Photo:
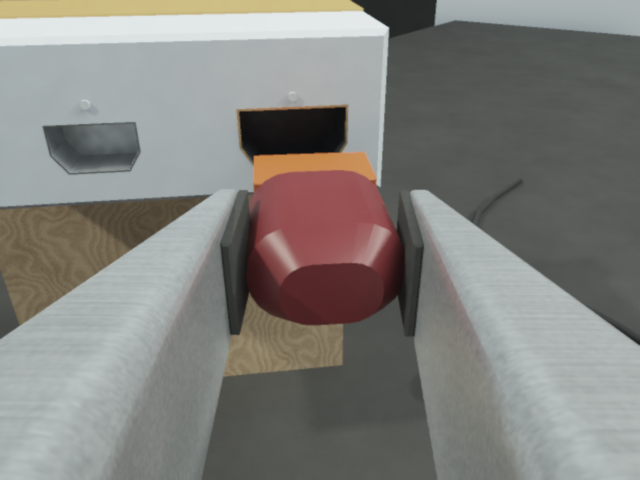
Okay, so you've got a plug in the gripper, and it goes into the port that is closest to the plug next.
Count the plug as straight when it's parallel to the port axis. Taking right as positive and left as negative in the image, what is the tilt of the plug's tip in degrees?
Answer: 2°
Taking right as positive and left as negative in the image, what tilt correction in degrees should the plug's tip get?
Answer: -2°
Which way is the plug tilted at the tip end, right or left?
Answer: Right
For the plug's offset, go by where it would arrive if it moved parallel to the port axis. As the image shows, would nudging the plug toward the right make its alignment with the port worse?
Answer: Yes
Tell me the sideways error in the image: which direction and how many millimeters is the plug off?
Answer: Right, 0.8 mm
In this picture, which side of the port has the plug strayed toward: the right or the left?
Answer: It has strayed toward the right.
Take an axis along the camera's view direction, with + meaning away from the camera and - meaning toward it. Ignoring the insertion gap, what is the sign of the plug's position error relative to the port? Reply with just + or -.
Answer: +
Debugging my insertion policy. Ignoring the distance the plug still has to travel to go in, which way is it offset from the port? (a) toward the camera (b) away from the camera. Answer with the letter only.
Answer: b
